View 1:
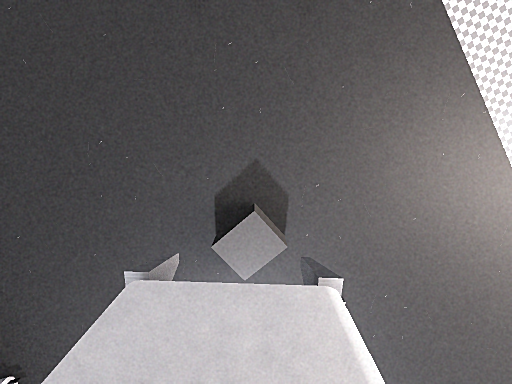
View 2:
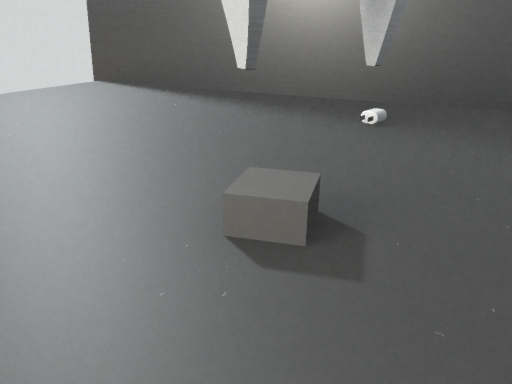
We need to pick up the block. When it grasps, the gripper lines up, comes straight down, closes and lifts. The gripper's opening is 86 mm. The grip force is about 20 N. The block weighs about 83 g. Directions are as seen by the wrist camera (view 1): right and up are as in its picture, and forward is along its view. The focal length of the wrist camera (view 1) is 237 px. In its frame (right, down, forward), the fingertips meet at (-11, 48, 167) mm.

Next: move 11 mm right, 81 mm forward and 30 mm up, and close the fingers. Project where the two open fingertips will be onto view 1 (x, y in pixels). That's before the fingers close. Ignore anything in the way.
(214, 207) and (296, 209)

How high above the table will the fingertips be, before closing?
19 mm

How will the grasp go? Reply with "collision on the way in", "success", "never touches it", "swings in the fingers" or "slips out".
slips out
